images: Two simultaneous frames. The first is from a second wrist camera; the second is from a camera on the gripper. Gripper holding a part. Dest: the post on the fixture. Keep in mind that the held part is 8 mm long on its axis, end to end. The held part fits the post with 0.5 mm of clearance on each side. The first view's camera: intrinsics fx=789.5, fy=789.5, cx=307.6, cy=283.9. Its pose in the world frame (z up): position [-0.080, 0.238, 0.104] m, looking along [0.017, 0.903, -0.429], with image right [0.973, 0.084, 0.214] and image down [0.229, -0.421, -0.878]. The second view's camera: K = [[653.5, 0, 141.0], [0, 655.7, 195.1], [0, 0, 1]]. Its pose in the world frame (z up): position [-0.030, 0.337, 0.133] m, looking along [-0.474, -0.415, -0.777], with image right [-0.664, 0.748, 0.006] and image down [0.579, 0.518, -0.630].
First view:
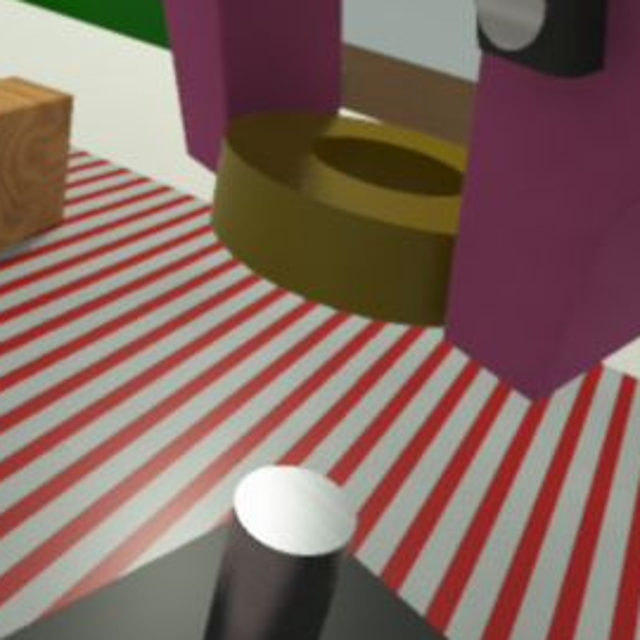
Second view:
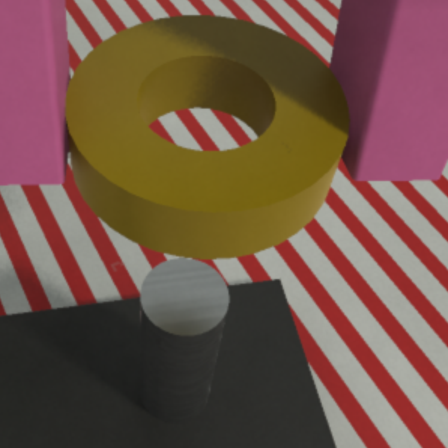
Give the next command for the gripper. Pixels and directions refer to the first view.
It's lined up and straight, so guide it straight on.
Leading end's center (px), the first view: [368, 246]
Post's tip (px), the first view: [296, 507]
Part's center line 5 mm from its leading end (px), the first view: [381, 197]
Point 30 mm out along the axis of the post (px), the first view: [361, 272]
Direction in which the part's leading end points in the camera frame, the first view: [-0.21, 0.88, 0.43]
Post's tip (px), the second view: [184, 295]
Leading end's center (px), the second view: [200, 152]
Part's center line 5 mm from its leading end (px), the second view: [203, 121]
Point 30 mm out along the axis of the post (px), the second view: [198, 168]
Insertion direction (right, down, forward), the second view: [-0.01, 0.63, 0.78]
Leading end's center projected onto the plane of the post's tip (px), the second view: [184, 295]
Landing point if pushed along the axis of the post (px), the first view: [296, 507]
